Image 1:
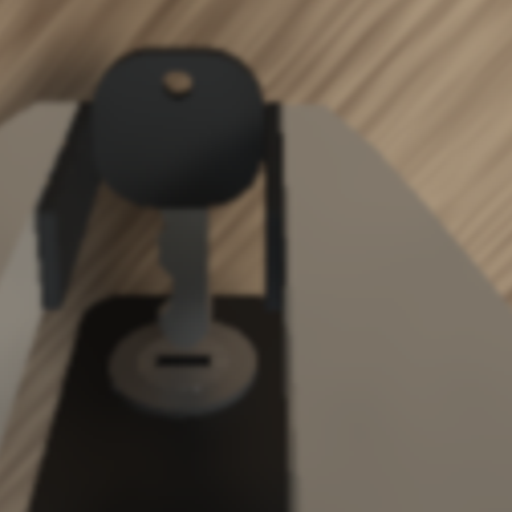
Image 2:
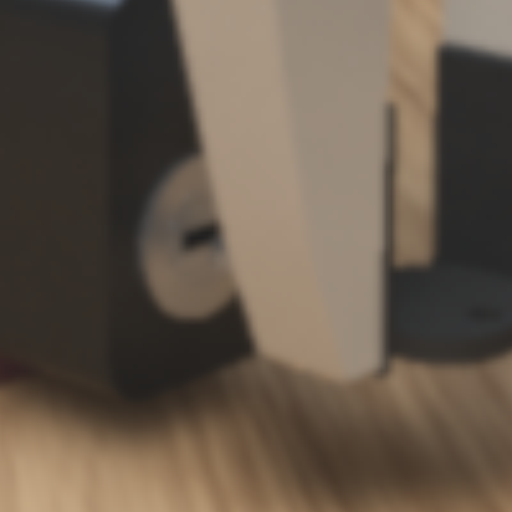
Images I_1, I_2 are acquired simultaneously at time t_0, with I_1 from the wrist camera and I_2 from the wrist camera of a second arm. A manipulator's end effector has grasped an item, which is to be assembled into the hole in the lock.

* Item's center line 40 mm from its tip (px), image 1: (178, 97)
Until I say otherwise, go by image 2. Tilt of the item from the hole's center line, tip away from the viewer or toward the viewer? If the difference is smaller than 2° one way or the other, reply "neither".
neither
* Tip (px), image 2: (217, 246)
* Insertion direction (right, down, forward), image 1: [-0.01, 0.94, 0.35]
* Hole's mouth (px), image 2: (204, 235)
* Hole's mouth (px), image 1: (183, 361)
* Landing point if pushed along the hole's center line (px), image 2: (202, 241)
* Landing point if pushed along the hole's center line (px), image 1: (185, 358)
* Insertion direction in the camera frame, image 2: [-0.72, -0.13, 0.68]
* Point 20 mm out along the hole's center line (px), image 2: (324, 271)
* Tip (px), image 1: (185, 343)
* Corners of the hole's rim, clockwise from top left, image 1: (156, 355), (211, 355), (210, 367), (154, 367)
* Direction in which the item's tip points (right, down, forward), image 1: [-0.01, 0.94, 0.35]
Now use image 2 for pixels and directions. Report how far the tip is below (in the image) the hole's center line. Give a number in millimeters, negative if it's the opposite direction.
0.8
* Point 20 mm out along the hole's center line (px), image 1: (179, 244)
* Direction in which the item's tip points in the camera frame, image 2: [-0.72, -0.13, 0.68]
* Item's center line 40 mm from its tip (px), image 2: (469, 322)
